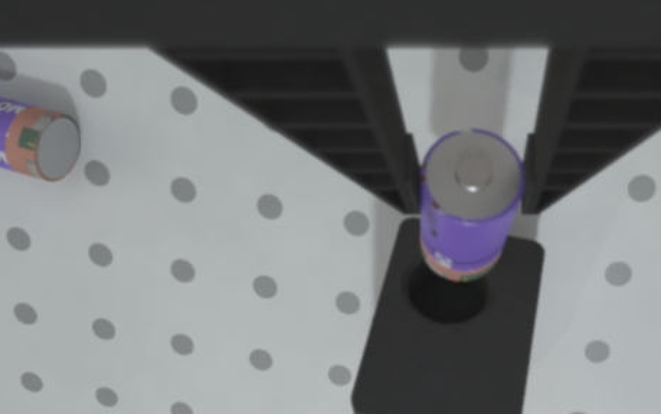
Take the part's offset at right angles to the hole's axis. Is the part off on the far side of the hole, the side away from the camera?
Yes
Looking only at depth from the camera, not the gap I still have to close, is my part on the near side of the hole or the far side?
It's on the far side.
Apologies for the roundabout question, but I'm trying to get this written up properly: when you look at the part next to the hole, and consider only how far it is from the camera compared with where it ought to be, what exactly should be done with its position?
Move it closer to the camera
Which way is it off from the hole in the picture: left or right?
Right
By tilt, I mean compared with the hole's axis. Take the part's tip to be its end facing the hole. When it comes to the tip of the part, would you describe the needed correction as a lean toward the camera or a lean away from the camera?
Toward
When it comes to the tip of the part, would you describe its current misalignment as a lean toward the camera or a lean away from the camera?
Away
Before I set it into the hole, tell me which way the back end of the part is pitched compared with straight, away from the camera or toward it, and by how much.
Toward the camera by 13°
